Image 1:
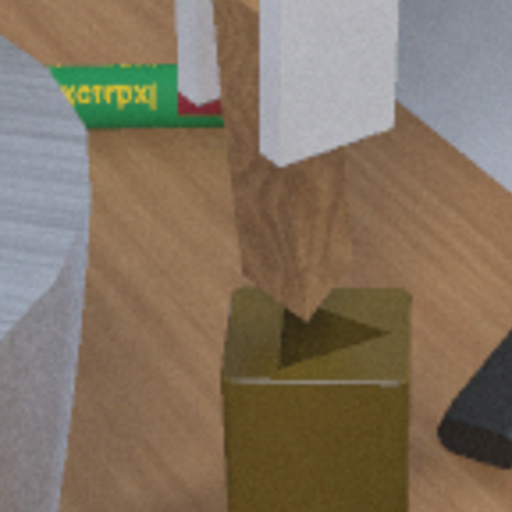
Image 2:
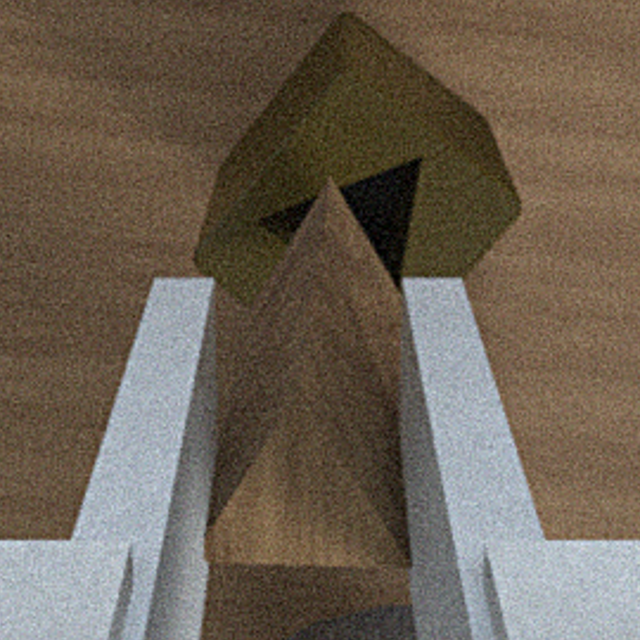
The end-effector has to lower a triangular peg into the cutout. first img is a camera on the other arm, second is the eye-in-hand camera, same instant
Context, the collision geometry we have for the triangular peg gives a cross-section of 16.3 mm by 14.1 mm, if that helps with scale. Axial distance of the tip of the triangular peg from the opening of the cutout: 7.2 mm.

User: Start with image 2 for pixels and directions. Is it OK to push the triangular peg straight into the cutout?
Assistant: No. Swing the triangular peg's tail end 2 degrees right and 3 degrees to the near side, pivoting on its tip. Twist it 38 degrees clockwise, as seen from its tail end. Move the triangular peg 3 mm right and 1 mm to the near side. Then push it straight in.
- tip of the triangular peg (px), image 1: (300, 286)
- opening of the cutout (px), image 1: (318, 332)
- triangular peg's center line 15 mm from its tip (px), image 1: (291, 197)
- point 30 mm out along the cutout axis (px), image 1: (314, 153)
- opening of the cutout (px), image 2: (356, 234)
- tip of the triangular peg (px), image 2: (330, 266)
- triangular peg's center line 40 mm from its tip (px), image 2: (305, 463)
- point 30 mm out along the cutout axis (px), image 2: (360, 341)
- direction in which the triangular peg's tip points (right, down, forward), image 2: [0.06, -0.41, 0.91]
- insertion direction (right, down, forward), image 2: [0.02, -0.37, 0.93]
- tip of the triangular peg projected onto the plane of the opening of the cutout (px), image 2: (330, 244)
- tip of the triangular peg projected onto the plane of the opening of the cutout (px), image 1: (301, 326)

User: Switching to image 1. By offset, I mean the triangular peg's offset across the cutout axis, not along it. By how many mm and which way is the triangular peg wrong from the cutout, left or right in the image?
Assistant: 2 mm left

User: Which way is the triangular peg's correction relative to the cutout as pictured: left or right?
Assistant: Right
